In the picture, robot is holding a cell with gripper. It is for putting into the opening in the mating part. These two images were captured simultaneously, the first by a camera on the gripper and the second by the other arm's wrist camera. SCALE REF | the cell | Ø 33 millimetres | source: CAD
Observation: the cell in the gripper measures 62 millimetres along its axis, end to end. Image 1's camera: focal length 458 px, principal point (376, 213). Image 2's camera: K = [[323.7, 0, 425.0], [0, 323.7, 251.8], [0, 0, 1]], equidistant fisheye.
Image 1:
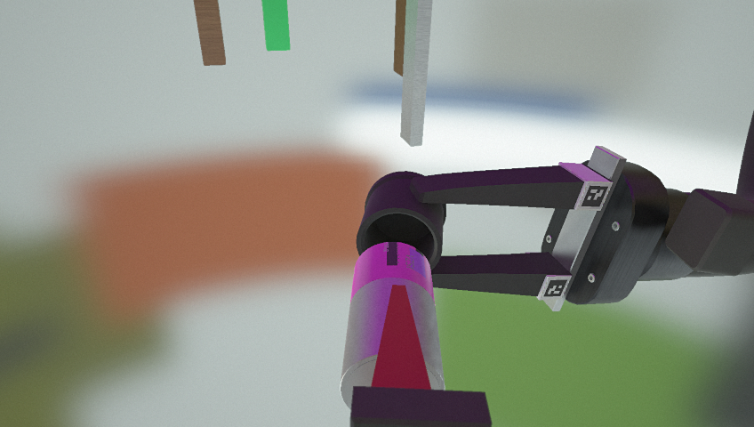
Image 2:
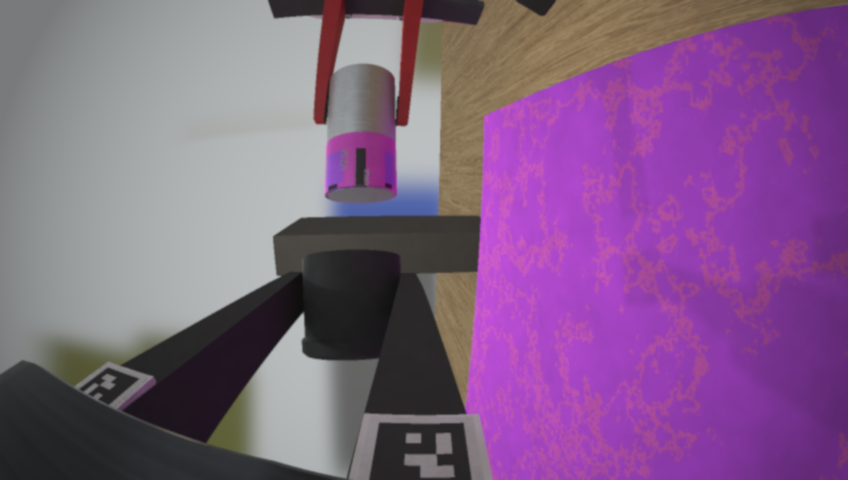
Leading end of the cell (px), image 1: (392, 273)
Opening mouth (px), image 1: (398, 245)
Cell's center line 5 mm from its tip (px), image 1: (392, 280)
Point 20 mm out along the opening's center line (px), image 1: (394, 270)
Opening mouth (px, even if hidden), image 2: (351, 258)
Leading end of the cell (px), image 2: (360, 196)
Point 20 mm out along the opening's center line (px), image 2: (350, 214)
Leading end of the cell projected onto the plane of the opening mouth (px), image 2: (362, 258)
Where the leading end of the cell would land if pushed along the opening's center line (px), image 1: (399, 238)

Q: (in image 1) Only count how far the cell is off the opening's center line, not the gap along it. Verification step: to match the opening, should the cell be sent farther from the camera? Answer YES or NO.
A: YES

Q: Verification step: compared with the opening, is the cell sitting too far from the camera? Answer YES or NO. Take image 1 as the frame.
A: NO

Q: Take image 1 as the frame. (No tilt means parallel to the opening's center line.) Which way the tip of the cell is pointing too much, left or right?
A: It points too much to the left.
